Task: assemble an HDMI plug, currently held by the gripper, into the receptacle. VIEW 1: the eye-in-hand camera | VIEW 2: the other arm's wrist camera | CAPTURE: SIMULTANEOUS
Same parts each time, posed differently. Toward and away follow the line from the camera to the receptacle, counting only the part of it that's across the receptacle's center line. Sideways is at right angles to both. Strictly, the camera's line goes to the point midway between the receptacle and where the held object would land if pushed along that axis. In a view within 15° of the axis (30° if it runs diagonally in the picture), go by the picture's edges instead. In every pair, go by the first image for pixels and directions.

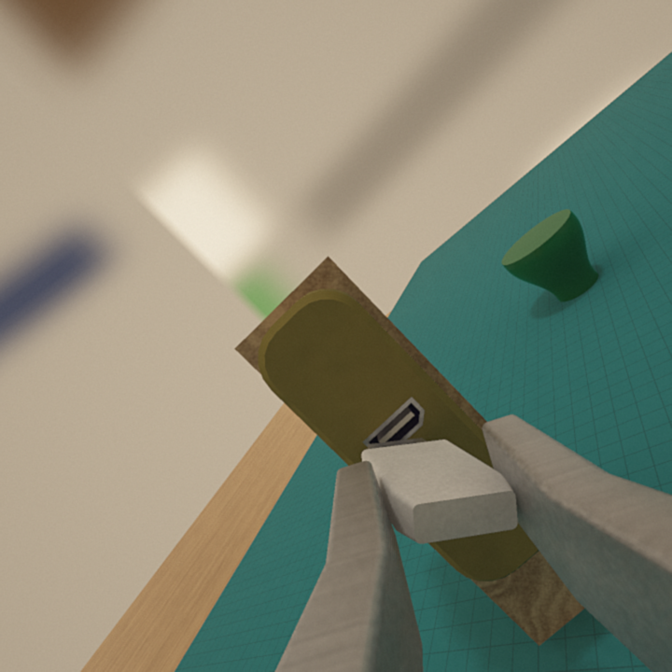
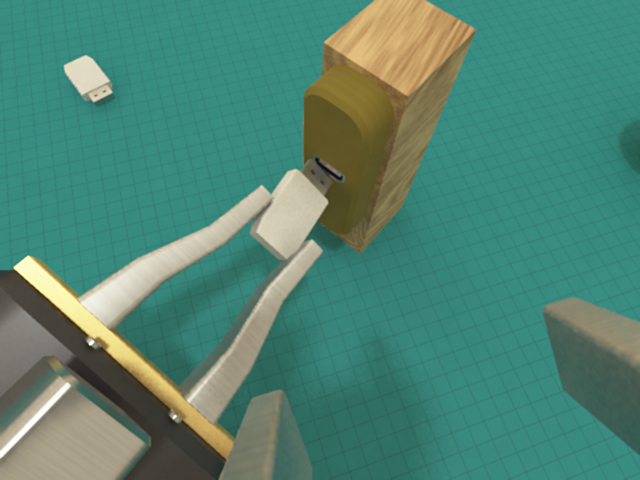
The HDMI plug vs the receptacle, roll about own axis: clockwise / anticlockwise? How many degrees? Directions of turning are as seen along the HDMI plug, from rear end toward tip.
40 deg clockwise
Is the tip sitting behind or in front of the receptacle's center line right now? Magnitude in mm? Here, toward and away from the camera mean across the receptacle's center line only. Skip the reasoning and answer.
4 mm behind
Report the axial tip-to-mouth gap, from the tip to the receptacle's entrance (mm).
1

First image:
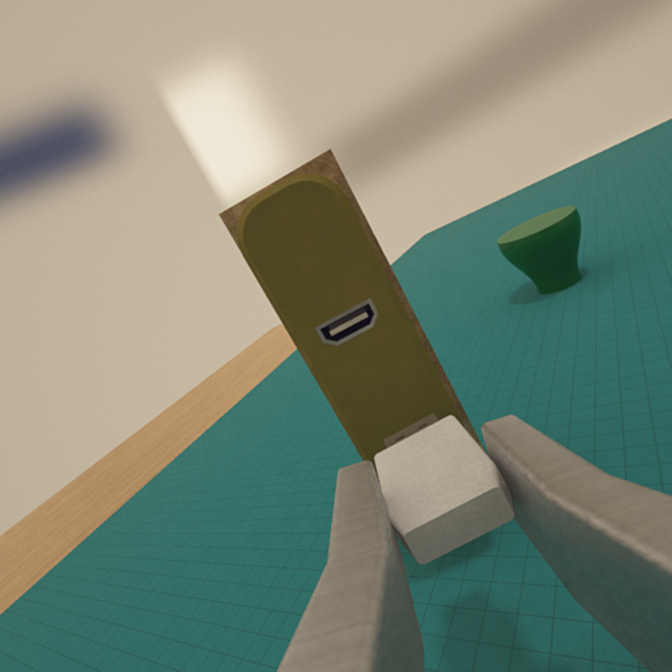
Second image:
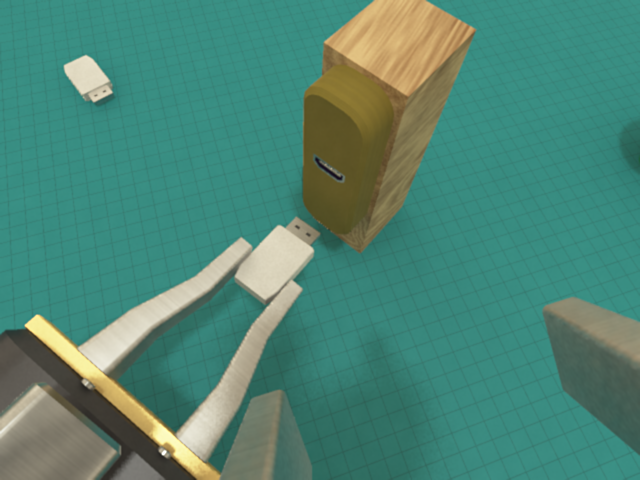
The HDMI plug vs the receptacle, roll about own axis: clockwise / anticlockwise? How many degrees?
1 deg anticlockwise
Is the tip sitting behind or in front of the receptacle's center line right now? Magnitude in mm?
28 mm behind
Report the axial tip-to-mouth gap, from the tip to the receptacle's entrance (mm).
14

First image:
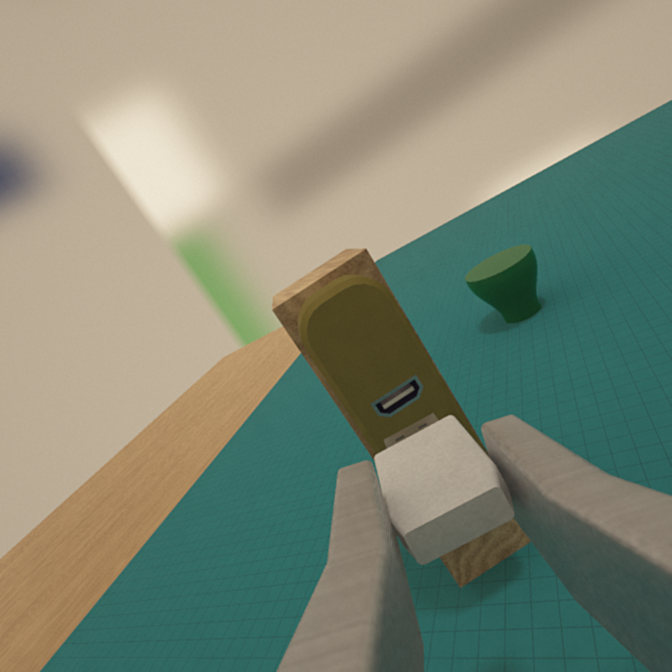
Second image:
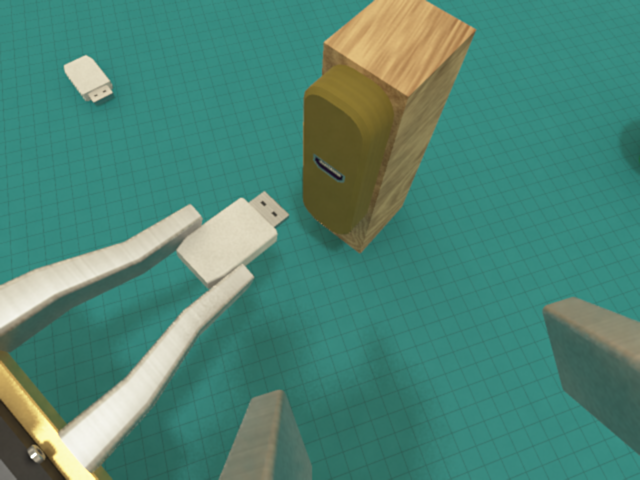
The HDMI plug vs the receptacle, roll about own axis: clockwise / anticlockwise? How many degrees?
3 deg clockwise
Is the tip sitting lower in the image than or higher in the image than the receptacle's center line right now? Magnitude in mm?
1 mm higher
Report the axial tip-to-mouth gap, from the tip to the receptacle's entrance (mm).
28

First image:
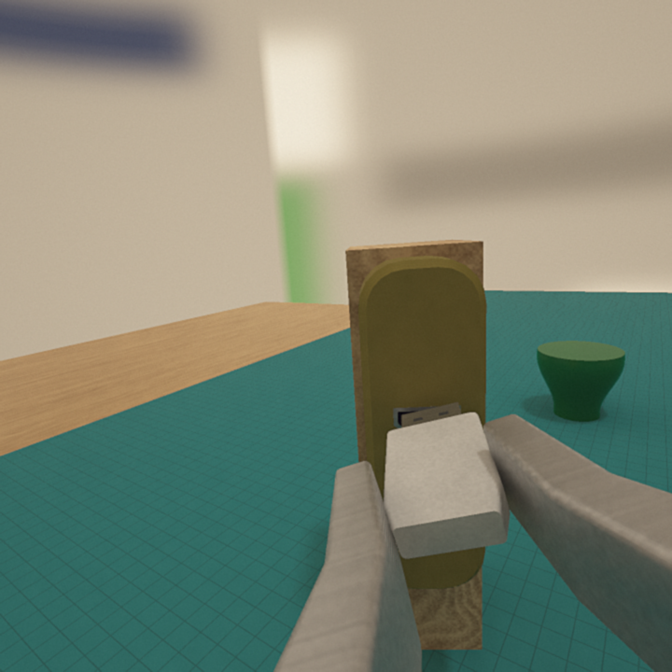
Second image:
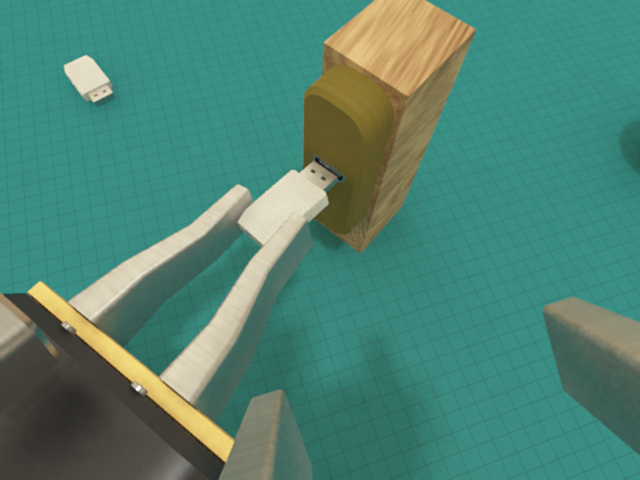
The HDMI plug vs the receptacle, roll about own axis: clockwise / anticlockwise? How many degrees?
14 deg anticlockwise
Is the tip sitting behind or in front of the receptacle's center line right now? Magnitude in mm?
2 mm in front
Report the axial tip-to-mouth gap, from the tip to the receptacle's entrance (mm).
3

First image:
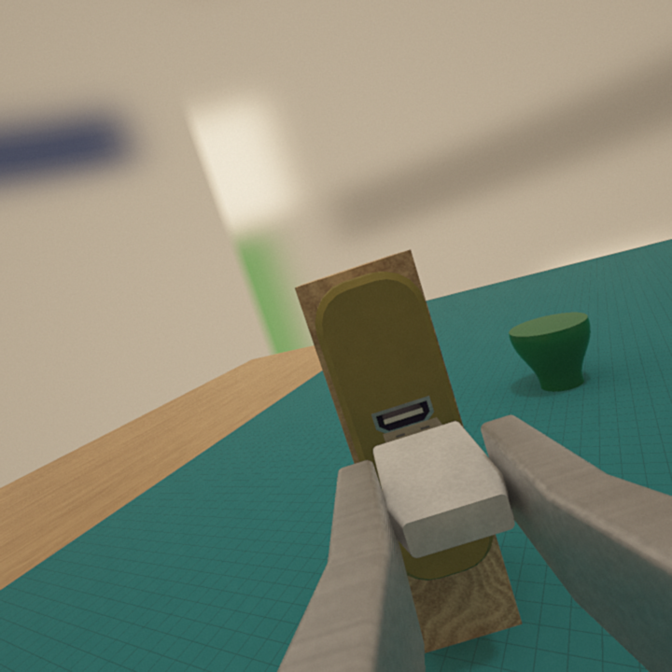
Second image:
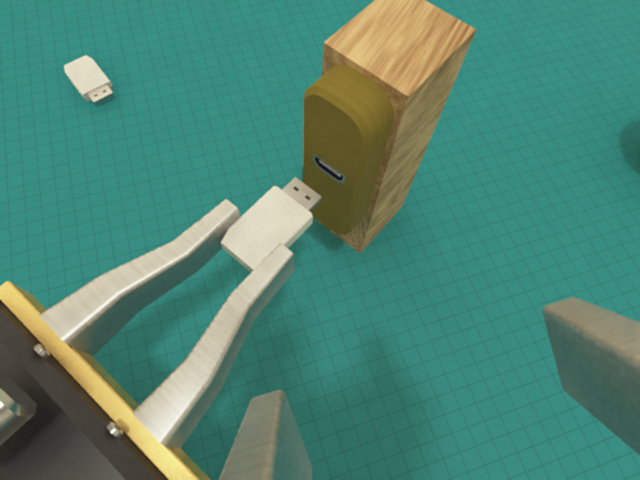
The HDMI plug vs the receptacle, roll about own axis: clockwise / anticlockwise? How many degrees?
0 deg
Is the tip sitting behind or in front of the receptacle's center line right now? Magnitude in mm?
0 mm
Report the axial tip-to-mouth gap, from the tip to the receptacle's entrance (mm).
13

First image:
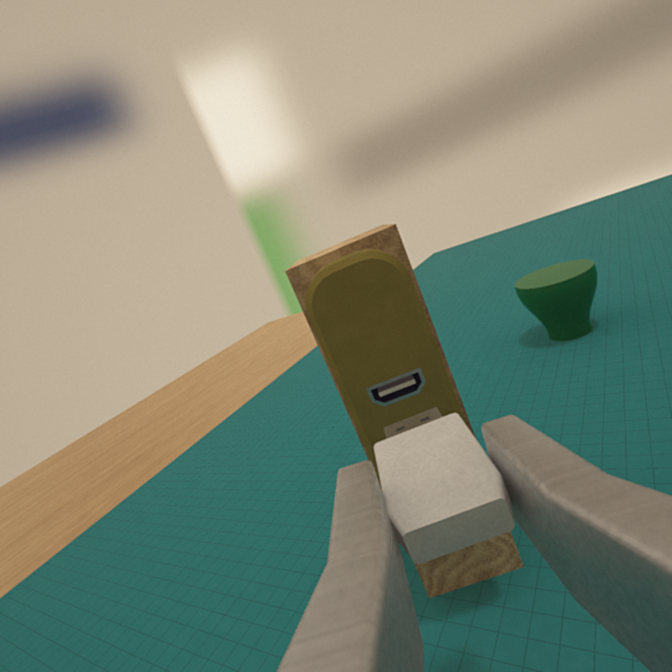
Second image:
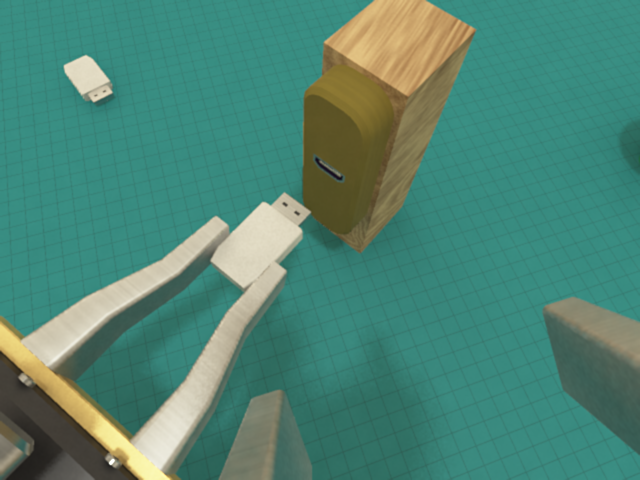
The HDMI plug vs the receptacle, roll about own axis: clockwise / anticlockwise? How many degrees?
0 deg
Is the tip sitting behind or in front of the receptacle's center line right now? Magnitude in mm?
2 mm behind
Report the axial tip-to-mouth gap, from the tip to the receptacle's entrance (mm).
20
